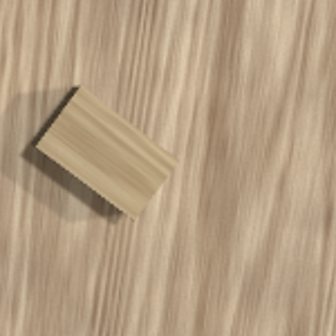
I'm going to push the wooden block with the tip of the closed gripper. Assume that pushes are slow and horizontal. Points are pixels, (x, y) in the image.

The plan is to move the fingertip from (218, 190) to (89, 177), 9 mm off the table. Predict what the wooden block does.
It slides, and turns clockwise by about 25° (seen from above).
